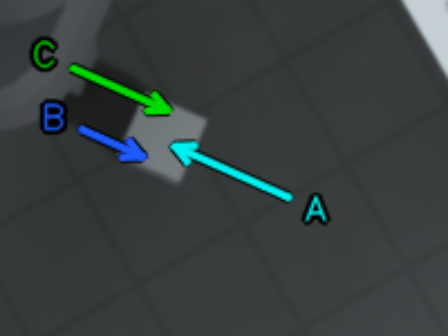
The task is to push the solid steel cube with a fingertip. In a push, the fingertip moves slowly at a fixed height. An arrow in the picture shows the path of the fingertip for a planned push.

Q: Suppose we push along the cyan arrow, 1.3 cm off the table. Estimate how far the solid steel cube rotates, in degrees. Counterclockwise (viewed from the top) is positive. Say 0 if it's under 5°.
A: 0
